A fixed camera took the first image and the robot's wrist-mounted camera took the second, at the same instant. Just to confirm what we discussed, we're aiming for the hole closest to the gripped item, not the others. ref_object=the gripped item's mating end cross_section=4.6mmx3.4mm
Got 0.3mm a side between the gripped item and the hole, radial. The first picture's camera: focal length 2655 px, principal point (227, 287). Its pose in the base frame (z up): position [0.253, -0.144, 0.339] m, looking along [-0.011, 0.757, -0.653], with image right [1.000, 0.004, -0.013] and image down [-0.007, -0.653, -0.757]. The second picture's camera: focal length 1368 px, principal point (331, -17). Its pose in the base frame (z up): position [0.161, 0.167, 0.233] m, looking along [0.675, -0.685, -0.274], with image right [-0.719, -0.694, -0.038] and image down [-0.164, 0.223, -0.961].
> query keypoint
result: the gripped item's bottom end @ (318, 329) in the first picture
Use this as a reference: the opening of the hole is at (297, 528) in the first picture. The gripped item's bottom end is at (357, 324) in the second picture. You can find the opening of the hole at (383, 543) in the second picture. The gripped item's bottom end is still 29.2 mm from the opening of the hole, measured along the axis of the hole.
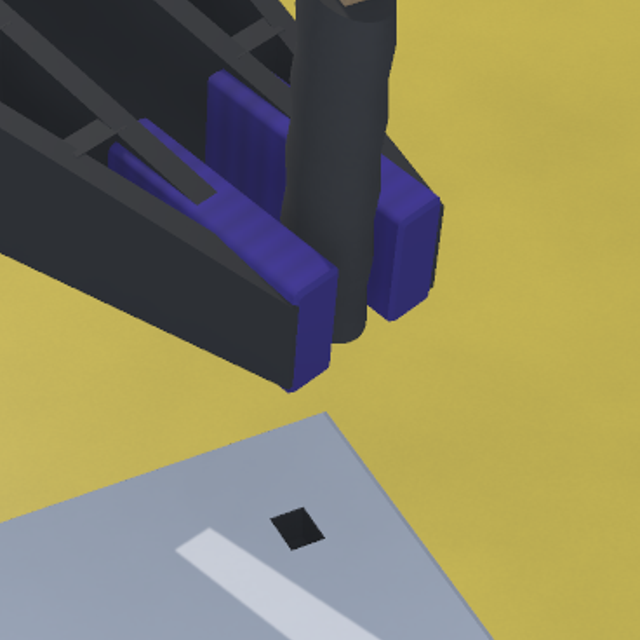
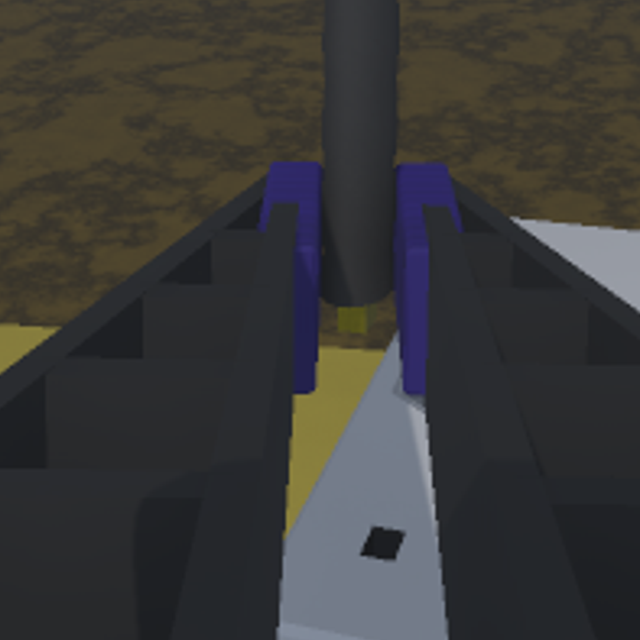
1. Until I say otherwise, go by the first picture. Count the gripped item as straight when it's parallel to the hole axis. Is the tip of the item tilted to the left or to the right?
The tip is tilted to the left.
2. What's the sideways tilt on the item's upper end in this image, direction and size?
Right, 2.8°
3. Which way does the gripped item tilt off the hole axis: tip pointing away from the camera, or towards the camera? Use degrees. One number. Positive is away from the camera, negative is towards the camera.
6.7
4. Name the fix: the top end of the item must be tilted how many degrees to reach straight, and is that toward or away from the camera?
6.7 degrees away from the camera
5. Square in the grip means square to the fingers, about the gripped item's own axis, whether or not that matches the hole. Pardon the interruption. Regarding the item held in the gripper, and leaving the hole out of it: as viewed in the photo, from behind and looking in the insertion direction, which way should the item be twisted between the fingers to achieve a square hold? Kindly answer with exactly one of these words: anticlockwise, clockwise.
anticlockwise
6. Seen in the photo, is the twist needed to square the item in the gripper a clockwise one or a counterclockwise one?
It's a counterclockwise twist.
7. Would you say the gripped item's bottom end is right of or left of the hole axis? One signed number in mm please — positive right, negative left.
2.1
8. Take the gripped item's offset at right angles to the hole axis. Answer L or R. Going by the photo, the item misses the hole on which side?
R
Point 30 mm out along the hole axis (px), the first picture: (298, 329)
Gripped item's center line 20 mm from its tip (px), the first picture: (330, 196)
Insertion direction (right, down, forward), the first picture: [0.01, 0.76, 0.65]
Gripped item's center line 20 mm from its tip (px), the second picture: (359, 157)
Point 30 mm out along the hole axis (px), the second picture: (375, 321)
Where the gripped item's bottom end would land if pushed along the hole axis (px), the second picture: (365, 539)
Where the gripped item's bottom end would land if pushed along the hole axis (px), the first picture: (316, 522)
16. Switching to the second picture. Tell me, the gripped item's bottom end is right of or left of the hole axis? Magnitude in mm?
2.2 mm left
